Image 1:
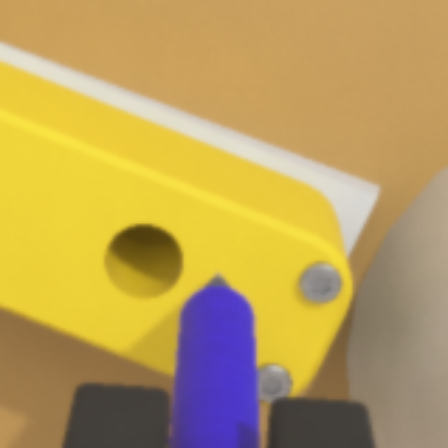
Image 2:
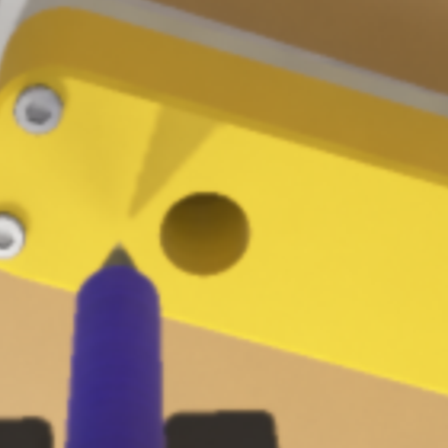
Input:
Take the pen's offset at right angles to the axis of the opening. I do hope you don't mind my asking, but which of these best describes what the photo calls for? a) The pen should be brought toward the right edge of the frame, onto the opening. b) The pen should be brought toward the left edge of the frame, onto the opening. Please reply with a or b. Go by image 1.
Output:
b

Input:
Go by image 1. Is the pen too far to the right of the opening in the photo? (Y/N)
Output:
Y
